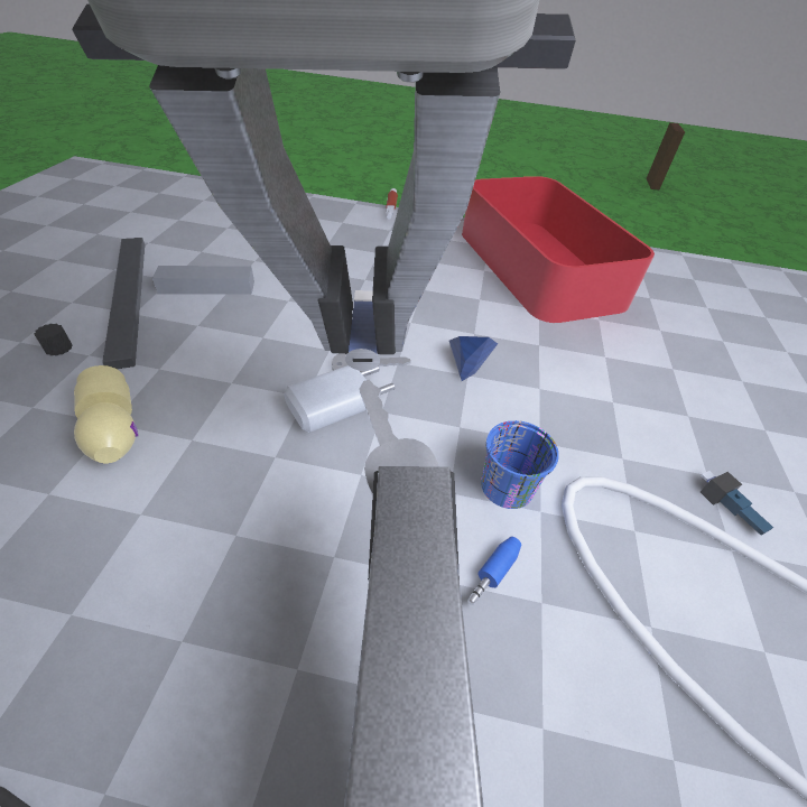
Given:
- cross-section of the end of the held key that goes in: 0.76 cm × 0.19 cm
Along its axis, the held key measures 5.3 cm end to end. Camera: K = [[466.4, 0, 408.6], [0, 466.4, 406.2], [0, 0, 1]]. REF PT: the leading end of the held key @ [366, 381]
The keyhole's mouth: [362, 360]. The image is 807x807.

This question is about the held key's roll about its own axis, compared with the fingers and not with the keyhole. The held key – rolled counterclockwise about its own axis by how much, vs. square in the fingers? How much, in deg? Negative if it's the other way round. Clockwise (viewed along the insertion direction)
0

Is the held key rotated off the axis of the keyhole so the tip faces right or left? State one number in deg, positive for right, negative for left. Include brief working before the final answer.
Tip at [366, 381]
30 mm back along its center line: [392, 446]
If it were straight, that would be at [361, 452]
The difference has a component of 30.1 px right
At about 2.93 px/mm, that's 30.1 / 2.93 = 10.3 mm
Its rear end leans asin(10.3 / 30) = 20° that way, so its tip points left
Answer: -20

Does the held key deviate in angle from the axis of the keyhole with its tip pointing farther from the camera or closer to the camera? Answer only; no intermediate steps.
Farther
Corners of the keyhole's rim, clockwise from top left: [352, 358], [372, 358], [372, 362], [352, 361]
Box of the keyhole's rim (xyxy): [352, 358, 372, 362]
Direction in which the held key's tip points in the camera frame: [-0.34, -0.77, 0.54]
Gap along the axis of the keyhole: 10.6 mm
